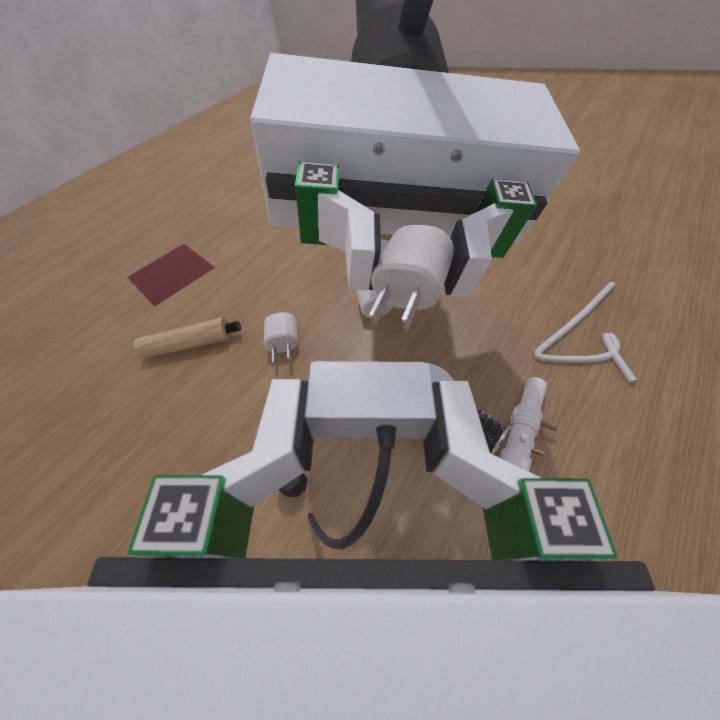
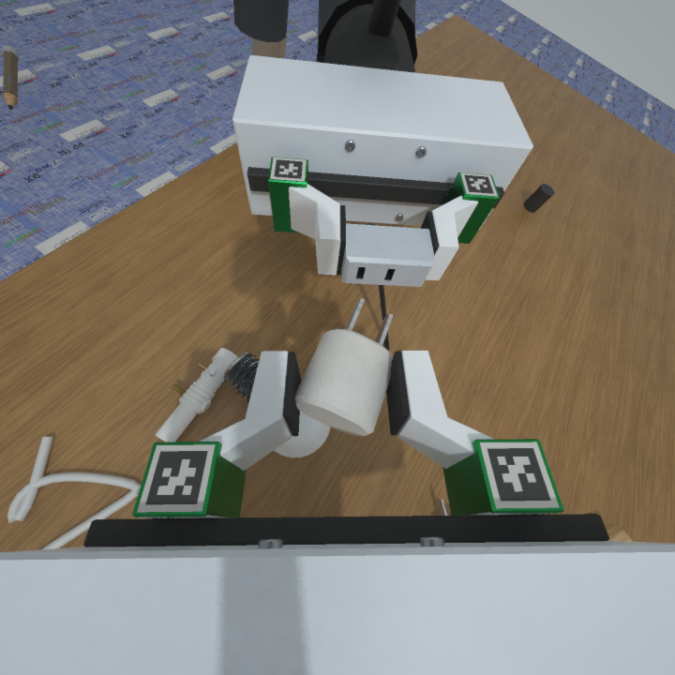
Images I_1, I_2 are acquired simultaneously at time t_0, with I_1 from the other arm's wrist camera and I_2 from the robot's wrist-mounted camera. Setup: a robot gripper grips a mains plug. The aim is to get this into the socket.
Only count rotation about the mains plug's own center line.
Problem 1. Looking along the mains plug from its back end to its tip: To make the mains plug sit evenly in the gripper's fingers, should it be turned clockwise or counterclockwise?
Counterclockwise
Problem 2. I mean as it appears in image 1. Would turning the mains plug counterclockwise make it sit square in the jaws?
No
